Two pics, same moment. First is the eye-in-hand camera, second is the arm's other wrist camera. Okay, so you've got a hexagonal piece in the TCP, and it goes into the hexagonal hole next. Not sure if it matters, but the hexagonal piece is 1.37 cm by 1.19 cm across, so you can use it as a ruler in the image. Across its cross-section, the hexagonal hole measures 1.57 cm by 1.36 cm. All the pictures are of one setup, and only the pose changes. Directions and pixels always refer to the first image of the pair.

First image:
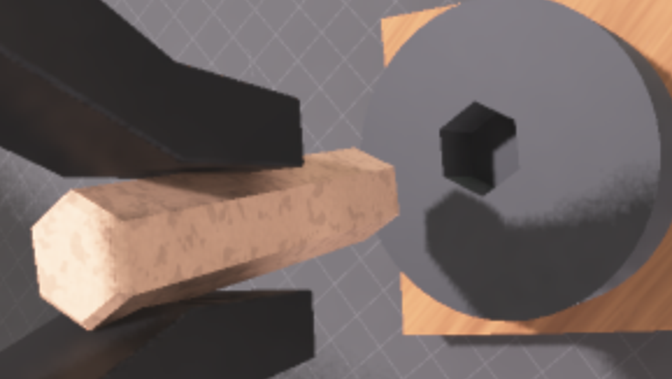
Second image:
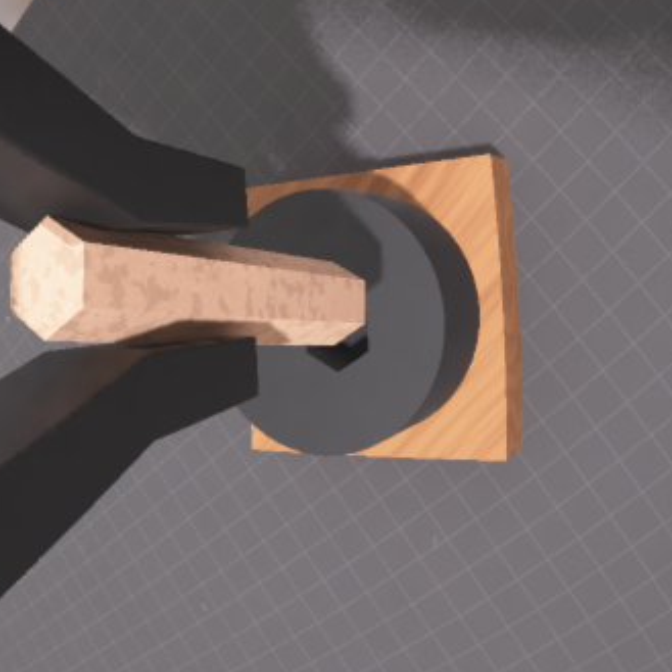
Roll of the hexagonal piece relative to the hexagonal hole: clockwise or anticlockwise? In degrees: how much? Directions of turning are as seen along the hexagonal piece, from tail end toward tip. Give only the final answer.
0 deg
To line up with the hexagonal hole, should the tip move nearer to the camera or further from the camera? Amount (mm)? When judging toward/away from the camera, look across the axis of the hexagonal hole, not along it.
10 mm nearer
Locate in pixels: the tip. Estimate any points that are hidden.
(362, 193)
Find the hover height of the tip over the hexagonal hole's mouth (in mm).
21

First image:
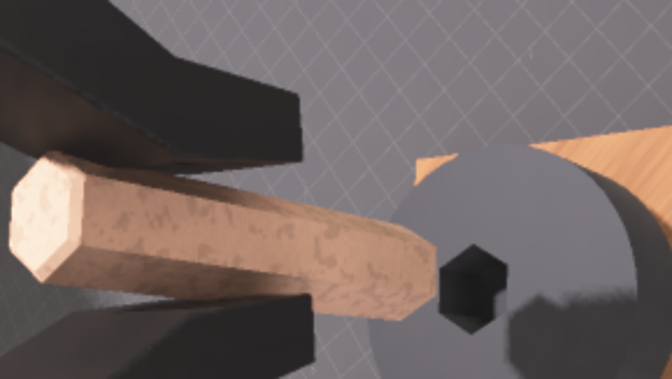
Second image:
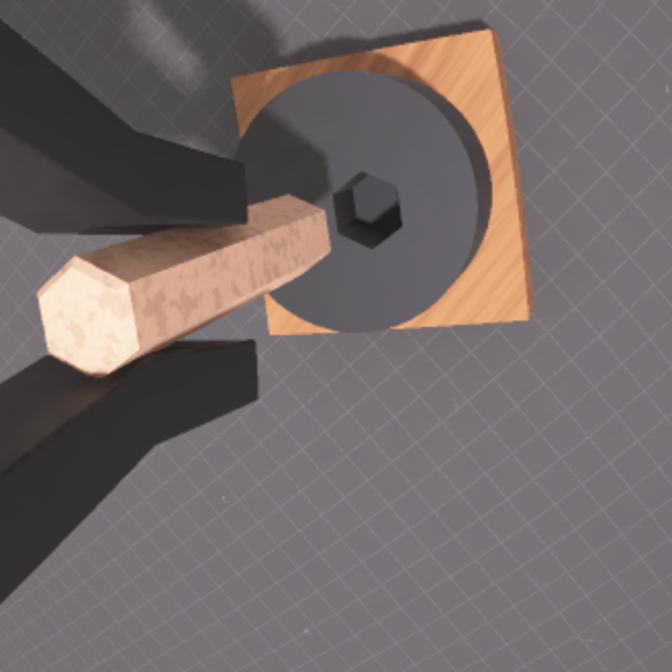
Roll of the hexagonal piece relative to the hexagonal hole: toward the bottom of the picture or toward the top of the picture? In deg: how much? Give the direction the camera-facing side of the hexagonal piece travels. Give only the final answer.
1 deg up
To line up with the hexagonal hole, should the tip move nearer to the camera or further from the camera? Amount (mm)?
5 mm further
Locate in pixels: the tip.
(404, 273)
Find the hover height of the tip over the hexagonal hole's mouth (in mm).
28

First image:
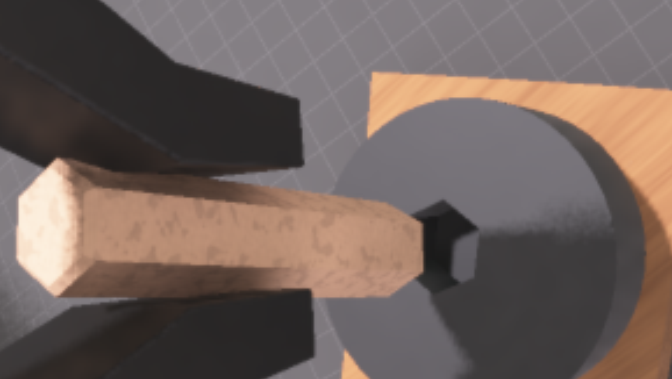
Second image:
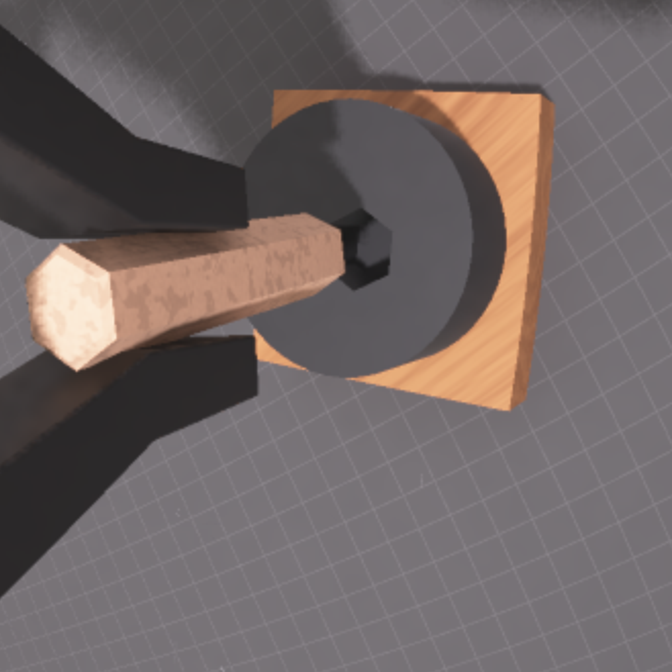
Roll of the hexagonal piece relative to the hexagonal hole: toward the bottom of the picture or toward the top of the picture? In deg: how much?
11 deg up
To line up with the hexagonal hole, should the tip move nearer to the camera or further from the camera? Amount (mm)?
0 mm
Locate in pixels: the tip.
(390, 249)
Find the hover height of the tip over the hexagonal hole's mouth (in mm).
18

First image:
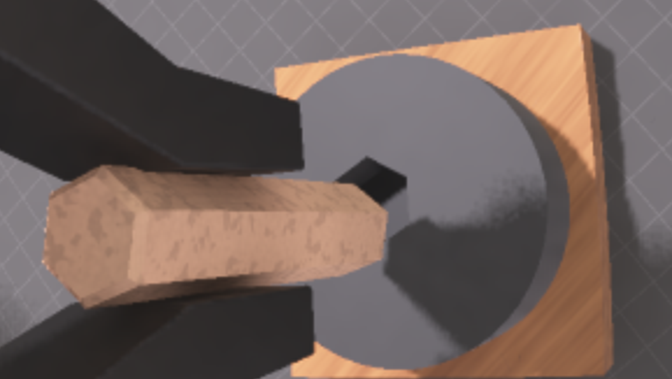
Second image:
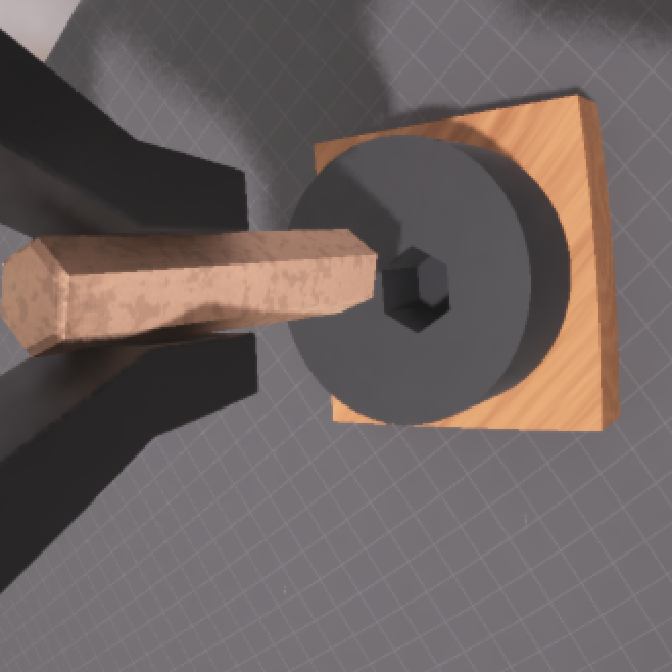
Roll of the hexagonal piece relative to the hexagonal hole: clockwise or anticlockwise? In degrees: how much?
12 deg clockwise
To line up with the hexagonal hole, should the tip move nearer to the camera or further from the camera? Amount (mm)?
3 mm further
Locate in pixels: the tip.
(350, 230)
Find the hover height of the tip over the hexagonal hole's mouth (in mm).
17

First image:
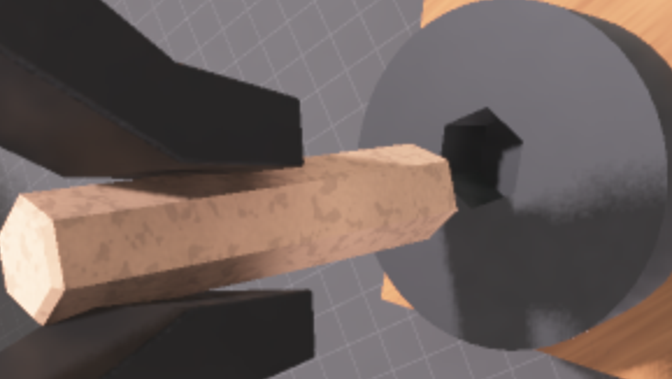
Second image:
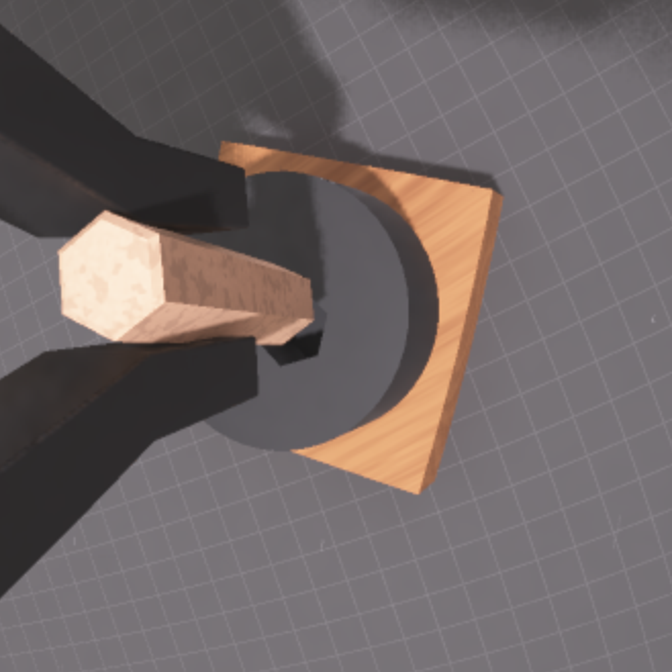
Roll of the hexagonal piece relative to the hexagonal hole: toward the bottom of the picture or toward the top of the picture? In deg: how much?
21 deg up
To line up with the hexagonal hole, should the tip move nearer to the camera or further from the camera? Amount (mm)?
3 mm nearer
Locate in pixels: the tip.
(424, 190)
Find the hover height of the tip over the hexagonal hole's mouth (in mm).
12
